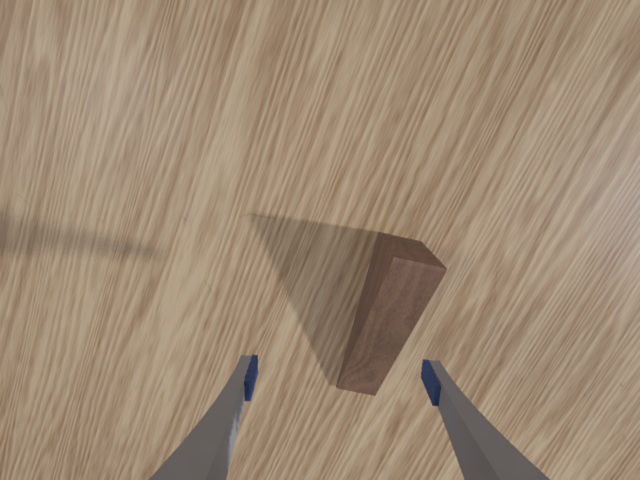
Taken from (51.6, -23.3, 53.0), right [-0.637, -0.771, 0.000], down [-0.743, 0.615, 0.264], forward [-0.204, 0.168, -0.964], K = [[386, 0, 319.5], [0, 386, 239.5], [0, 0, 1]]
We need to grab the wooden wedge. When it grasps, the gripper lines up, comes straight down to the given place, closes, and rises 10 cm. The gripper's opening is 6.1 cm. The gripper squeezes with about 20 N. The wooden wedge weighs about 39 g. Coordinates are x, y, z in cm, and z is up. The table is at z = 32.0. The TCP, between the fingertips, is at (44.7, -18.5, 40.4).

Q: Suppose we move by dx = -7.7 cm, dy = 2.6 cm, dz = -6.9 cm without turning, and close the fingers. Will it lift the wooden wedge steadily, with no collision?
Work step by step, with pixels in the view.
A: Open fingertips: (329, 408) and (431, 411)
Their height above the table: 1.4 cm
Way in: clear.
Between the pads: nothing. They close 1.0 cm short of it.
Answer: No

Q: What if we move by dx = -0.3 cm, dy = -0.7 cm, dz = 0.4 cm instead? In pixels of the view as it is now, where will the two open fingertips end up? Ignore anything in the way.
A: (277, 364) and (444, 369)

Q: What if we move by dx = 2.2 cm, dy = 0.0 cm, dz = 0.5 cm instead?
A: (213, 327) and (387, 332)

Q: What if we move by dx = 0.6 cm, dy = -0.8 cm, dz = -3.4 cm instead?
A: (273, 302) and (408, 305)

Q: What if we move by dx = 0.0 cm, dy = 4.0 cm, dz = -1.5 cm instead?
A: (194, 395) and (337, 399)
